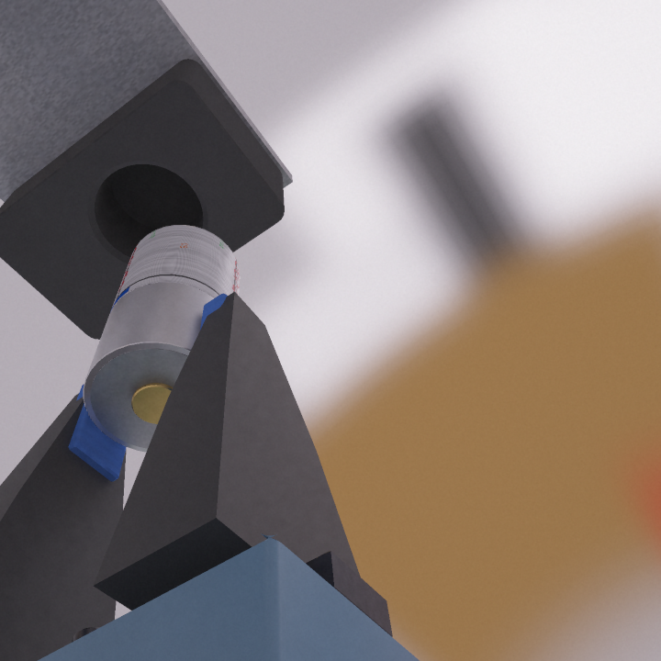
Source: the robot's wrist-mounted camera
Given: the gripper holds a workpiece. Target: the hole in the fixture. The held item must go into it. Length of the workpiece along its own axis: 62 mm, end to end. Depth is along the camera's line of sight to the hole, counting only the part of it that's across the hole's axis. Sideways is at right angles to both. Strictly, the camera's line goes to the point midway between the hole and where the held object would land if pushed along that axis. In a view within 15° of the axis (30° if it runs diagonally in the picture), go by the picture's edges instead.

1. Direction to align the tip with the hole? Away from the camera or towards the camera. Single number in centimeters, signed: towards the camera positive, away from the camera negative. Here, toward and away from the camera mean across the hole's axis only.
0.2
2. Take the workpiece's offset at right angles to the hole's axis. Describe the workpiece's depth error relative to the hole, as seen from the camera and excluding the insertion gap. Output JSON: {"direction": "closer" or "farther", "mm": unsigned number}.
{"direction": "farther", "mm": 2}
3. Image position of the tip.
(185, 274)
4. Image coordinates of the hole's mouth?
(148, 217)
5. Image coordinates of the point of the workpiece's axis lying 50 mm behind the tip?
(164, 373)
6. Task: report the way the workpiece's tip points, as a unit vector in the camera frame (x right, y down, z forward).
[-0.09, -0.55, 0.83]
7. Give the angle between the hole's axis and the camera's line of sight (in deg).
26°
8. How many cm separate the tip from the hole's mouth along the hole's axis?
2.6 cm
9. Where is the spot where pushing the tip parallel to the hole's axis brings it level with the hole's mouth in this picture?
(193, 236)
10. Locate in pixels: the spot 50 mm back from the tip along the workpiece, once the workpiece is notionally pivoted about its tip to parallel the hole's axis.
(164, 373)
